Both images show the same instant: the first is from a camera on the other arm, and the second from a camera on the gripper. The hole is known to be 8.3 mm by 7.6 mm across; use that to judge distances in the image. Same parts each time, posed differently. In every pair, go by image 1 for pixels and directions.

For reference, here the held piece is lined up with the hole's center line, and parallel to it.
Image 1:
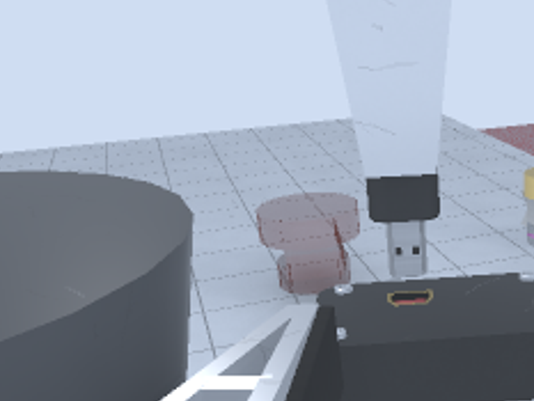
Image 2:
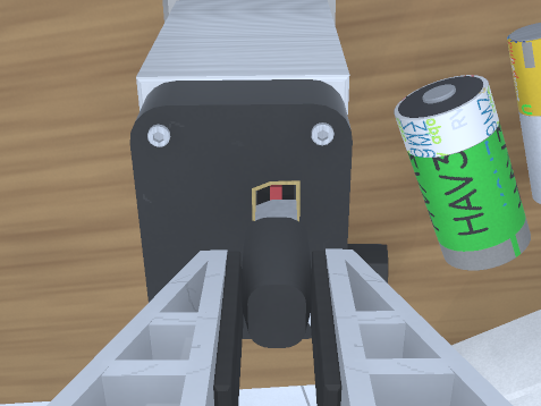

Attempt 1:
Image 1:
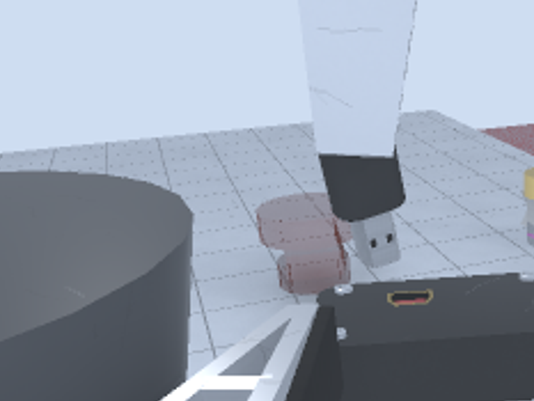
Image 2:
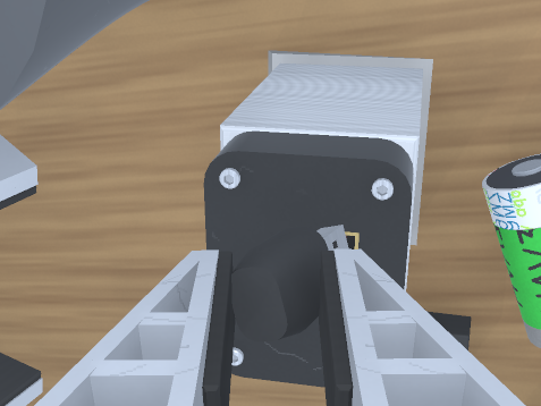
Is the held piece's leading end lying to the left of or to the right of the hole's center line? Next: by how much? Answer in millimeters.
left, 5.5 mm
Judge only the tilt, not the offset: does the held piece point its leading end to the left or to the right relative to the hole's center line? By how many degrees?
right, 7°
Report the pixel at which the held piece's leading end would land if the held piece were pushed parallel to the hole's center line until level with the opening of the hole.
(384, 299)
